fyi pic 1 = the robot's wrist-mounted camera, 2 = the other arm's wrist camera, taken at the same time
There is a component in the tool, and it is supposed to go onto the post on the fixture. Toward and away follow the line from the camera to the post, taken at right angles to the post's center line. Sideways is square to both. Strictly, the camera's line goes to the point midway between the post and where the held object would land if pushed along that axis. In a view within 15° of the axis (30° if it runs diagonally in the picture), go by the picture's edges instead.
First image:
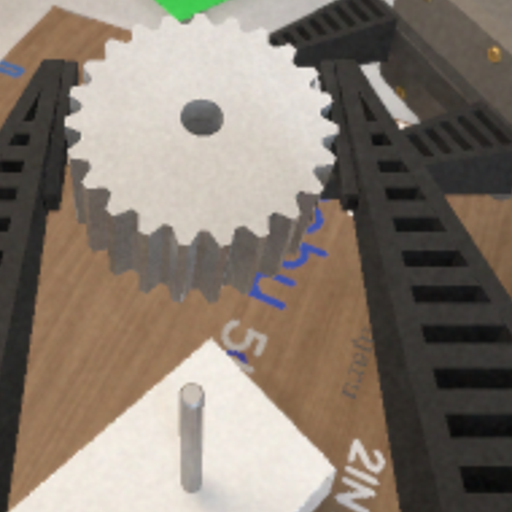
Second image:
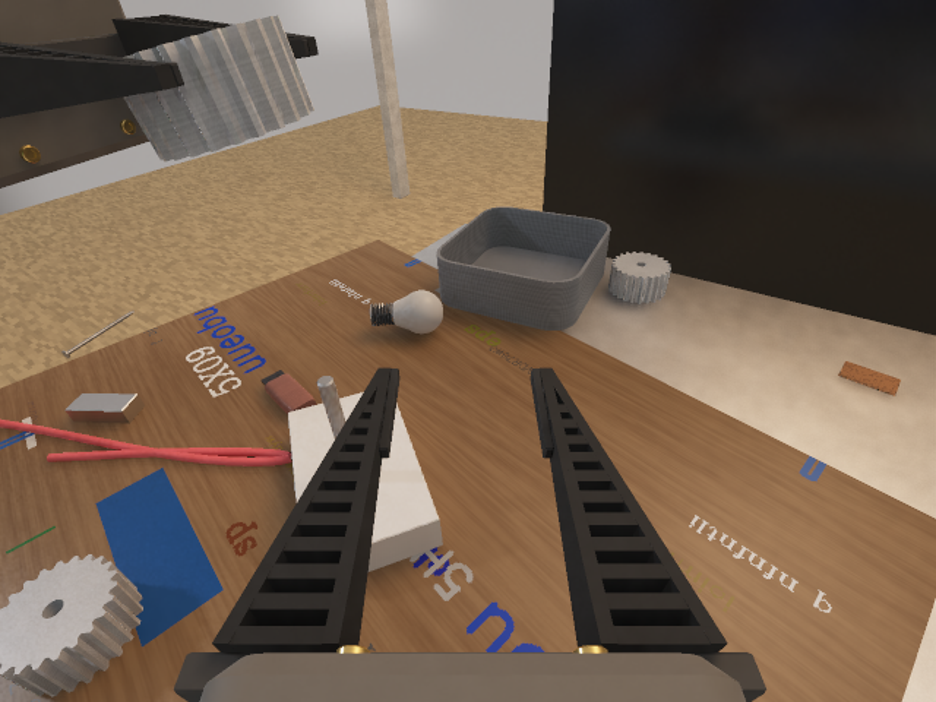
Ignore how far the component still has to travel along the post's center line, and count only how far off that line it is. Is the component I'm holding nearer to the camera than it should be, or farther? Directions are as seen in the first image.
It's nearer than it should be.
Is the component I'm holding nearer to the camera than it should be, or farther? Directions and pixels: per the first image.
It's nearer than it should be.
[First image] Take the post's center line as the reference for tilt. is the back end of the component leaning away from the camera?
no
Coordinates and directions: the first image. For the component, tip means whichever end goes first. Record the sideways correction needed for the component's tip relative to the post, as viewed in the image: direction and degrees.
Right, 3°
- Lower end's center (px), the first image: [193, 184]
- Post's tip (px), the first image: [191, 393]
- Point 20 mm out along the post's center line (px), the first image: [192, 356]
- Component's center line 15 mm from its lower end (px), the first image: [199, 141]
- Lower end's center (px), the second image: [239, 132]
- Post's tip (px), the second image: [324, 379]
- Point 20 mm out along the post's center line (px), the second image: [312, 339]
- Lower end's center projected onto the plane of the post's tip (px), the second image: [317, 378]
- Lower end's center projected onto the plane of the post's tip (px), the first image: [192, 407]
